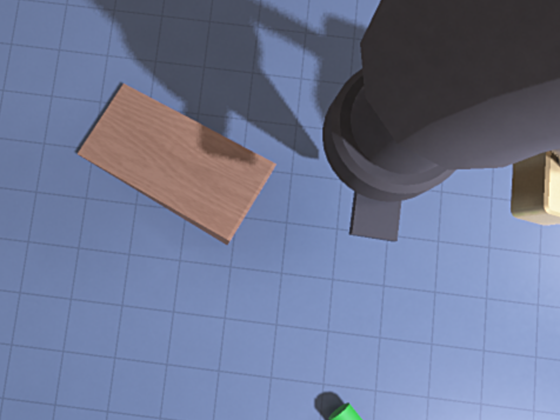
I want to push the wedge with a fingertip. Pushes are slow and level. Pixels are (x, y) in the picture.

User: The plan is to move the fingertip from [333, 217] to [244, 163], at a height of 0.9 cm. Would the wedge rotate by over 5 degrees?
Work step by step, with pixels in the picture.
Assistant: In the picture, it goes mostly left.
The center of mass is at [194, 172].
The push's line passes above the center of mass.
Pushing left, above the center of mass, turns it counterclockwise.
Answer: Yes.
